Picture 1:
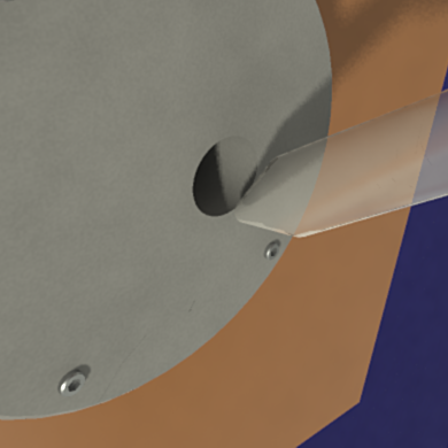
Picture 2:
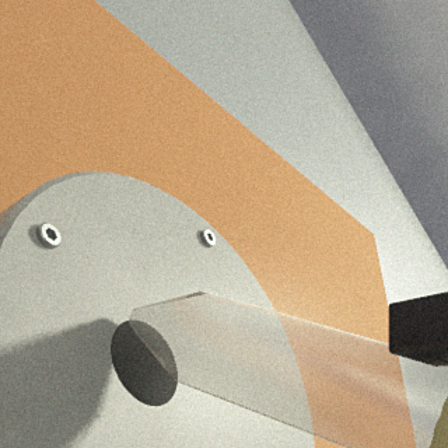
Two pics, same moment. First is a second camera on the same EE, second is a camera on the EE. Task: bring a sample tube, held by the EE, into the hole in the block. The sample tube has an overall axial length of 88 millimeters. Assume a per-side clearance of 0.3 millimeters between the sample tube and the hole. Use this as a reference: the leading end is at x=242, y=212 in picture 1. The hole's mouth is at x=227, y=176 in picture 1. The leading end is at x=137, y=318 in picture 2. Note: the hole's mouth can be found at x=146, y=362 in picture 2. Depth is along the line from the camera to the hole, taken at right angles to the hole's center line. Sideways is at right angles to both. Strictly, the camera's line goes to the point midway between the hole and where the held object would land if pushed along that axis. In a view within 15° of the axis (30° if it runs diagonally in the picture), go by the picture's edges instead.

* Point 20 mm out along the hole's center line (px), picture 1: x=288, y=202
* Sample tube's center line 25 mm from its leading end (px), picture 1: x=316, y=187
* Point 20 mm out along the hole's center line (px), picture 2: x=212, y=335
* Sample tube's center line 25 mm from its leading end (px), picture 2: x=222, y=347
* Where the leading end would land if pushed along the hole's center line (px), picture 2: x=126, y=323
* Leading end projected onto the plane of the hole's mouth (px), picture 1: x=232, y=208
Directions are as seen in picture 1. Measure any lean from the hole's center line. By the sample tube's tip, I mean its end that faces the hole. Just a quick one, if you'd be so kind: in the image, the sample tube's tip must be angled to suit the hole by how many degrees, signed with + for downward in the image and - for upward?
-29°
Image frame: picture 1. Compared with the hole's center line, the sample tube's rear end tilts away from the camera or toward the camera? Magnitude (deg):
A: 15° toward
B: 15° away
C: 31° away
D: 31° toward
A
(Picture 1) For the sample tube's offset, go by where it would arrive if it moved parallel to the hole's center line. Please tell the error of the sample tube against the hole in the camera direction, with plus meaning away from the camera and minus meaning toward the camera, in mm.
+7.2 mm
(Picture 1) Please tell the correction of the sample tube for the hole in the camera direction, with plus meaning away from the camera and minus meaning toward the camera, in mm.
-7.2 mm
